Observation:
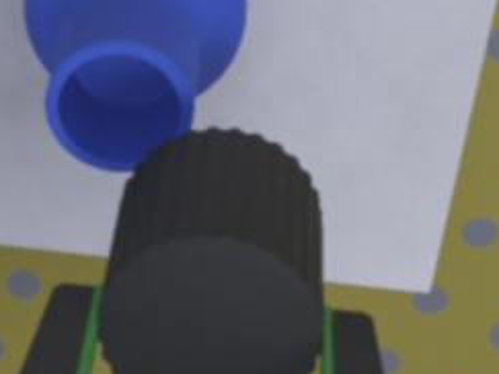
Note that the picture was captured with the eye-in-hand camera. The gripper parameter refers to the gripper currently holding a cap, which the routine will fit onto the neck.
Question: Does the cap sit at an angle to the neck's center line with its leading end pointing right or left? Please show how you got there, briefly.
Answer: Leading end at (220,216)
20 mm back along its center line: (212,304)
If it were straight, that would be at (217,309)
The difference has a component of 5.3 px left
At about 8.57 px/mm, that's 5.3 / 8.57 = 0.6 mm
Its rear end leans asin(0.6 / 20) = 2° that way, so its leading end points right
Final answer: Right

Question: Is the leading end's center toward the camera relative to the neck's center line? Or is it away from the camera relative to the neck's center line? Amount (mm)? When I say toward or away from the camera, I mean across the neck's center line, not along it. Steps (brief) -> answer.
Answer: Leading end at (220,216), neck at (119,109)
Gap along the axis ≈ 10.2 mm
Pushed straight on, it lands at (222,175)
Its miss has a component of 55.5 px away from the camera
Scale that way ≈ 6.56 px/mm
Offset = 55.5 / 6.56 = 8.5 mm
Final answer: Away, 8.5 mm

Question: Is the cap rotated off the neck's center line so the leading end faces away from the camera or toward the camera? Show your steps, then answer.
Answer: If it were straight, the cap would be seen about 33° from end-on
It's seen about 31° from end-on
Its rear end leans 33 - 31 = 2° toward the camera, so its leading end points away from the camera
Final answer: Away

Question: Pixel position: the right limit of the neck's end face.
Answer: (194,116)

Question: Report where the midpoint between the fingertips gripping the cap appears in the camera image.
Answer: (212,310)

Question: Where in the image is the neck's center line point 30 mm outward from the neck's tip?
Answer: (98,236)

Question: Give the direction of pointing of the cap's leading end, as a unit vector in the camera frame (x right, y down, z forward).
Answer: [0.07, -0.47, 0.88]

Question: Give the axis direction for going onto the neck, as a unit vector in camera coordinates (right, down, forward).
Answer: [0.04, -0.50, 0.86]

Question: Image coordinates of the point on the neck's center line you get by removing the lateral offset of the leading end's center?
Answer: (112,148)
